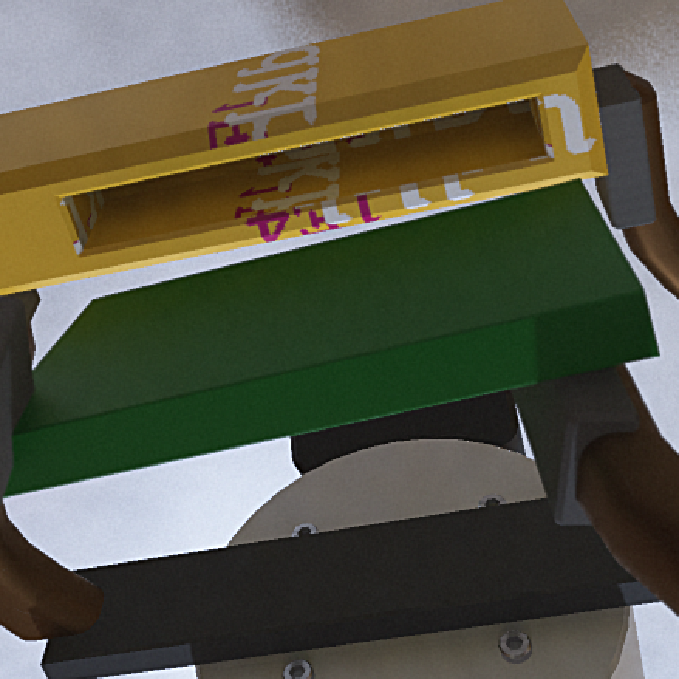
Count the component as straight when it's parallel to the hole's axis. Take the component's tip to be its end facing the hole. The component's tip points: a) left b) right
b
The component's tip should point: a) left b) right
a
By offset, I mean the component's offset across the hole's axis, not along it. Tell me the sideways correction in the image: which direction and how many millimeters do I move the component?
Left, 5 mm
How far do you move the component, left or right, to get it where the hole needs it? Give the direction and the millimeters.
5 mm left
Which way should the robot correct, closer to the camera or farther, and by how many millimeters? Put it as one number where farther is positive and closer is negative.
-4 mm
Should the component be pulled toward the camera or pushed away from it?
pulled
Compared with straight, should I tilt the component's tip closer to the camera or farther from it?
Closer to the camera.
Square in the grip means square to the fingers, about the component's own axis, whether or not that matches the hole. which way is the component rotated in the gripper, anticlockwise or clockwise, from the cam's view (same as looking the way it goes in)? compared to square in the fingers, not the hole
anticlockwise
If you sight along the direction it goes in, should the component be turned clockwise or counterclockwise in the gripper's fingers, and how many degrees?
Clockwise, 16 degrees
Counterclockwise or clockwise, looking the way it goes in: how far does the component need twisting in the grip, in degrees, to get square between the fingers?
clockwise, 16 degrees
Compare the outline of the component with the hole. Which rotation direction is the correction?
Clockwise
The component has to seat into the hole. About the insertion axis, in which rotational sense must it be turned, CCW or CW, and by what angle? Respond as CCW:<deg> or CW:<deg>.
CW:3
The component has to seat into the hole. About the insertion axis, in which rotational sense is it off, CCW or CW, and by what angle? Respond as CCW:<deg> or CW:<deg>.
CCW:3
